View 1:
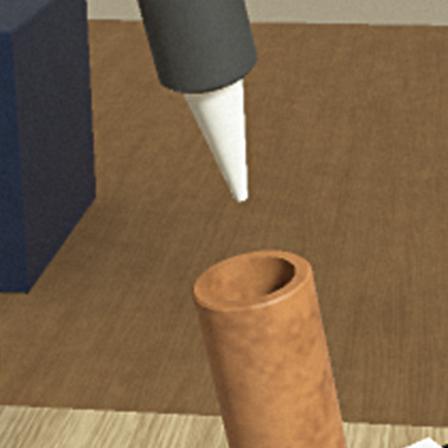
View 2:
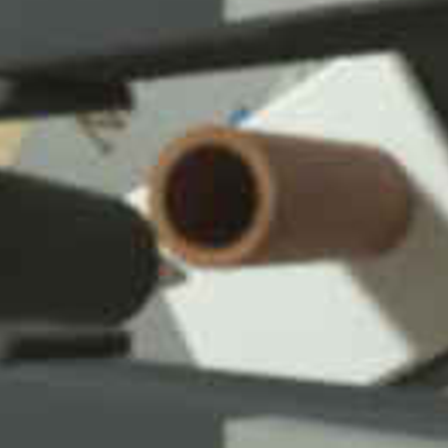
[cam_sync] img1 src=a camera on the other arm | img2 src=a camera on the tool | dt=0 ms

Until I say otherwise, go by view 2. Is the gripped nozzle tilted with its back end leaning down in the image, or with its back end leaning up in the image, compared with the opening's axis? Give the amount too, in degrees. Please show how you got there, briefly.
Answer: Tip at (182, 277)
30 mm back along its center line: (64, 256)
If it were straight, that would be at (60, 285)
The difference has a component of 28.8 px up in the image
At about 9.79 px/mm, that's 28.8 / 9.79 = 2.9 mm
Its back end leans asin(2.9 / 30) = 6° that way, so its tip points down in the image
Final answer: 6° up

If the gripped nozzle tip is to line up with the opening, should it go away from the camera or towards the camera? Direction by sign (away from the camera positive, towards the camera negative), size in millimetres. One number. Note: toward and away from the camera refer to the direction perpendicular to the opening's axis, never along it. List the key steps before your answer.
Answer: View 2: tip at (182, 277), opening at (210, 197)
View 1: tip at (241, 197), opening at (251, 278)
Let g be the gap along the axis, d the offset away from view 2's camera, and s the offset downward in view 2
s ≈ 9.4 mm
In view 2 it looks 3.0 mm out along the axis: 0.41 g + 0.91 d - 0.05 s = 3.0
In view 1 it looks 12.1 mm out along the axis: 0.89 g - 0.06 d + 0.44 s = 12.1
Solving: g = 8.9 mm, d = -0.2 mm
Final answer: 0.2

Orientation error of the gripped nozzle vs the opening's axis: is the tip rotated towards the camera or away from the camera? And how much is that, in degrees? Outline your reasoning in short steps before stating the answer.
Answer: If it were straight, the gripped nozzle would be seen about 25° from end-on
It's seen about 24° from end-on
Its back end leans 25 - 24 = 1° towards the camera, so its tip points away from the camera
Final answer: 1° away

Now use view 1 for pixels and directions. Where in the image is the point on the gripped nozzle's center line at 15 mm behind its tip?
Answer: (218, 110)

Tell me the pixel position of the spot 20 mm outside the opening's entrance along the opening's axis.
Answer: (223, 154)

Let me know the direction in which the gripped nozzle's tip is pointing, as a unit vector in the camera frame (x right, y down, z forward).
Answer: [0.21, 0.84, 0.49]

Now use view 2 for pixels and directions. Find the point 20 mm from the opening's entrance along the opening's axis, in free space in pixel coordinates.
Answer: (138, 195)

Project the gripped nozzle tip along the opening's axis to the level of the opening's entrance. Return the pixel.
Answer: (212, 274)

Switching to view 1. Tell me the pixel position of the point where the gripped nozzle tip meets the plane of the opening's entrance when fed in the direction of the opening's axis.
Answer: (252, 249)

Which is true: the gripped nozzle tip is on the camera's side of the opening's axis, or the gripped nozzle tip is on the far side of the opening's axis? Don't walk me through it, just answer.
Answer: Far side
